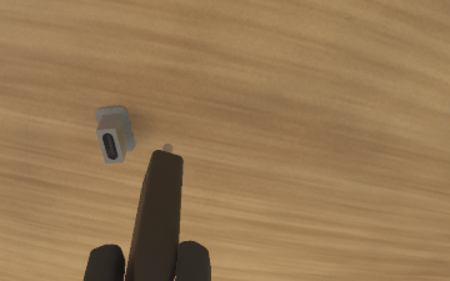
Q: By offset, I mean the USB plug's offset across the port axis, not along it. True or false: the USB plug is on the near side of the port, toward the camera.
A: True

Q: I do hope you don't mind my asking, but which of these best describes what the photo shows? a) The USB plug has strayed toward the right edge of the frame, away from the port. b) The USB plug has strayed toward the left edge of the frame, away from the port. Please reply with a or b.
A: a

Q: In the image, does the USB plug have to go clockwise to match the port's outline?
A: No.

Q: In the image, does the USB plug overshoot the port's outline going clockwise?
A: Yes.

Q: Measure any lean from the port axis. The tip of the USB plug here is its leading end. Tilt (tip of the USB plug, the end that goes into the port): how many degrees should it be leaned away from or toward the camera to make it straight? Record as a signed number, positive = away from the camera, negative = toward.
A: -7°

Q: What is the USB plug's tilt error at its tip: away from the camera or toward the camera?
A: The tip is off by 7° away from the camera.

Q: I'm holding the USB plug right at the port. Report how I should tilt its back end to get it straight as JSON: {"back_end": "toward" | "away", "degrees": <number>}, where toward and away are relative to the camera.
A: {"back_end": "away", "degrees": 7}
